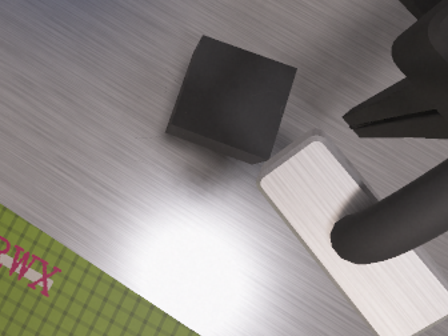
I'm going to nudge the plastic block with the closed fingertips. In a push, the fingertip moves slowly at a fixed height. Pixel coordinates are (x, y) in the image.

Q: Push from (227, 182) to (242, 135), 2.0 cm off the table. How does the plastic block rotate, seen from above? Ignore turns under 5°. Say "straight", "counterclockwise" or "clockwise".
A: counterclockwise
